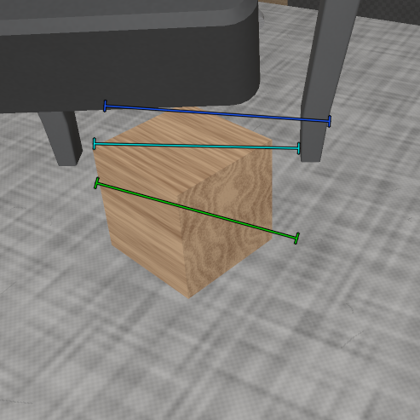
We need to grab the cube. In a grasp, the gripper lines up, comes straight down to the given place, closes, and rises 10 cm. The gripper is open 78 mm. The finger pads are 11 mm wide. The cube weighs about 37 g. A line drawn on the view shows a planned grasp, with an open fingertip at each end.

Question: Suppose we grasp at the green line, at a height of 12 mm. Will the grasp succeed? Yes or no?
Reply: Yes
